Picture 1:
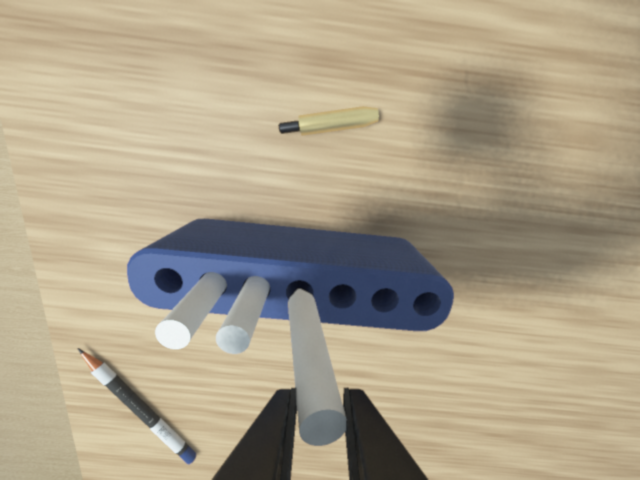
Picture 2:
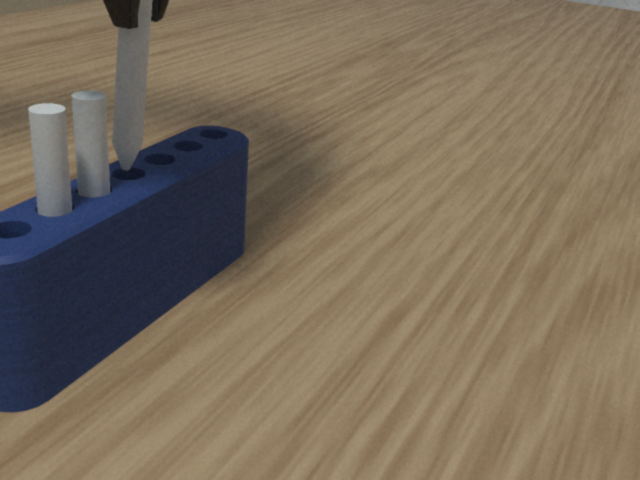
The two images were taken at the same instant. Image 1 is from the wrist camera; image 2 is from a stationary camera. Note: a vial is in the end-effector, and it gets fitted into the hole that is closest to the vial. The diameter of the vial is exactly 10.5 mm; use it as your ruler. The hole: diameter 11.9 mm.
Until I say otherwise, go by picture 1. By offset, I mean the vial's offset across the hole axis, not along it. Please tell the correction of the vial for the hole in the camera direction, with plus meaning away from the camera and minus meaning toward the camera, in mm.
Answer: +1 mm

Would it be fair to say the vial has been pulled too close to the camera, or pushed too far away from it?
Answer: pulled

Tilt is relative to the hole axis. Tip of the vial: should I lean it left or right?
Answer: Right.
